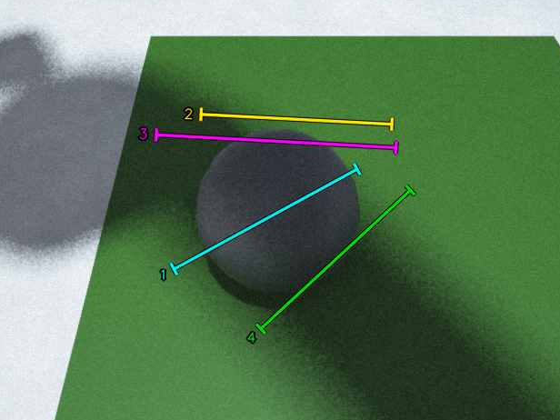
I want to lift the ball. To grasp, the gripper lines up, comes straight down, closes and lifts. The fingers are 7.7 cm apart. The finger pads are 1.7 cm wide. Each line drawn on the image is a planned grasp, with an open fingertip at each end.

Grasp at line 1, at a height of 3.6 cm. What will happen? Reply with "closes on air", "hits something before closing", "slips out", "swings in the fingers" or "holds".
holds
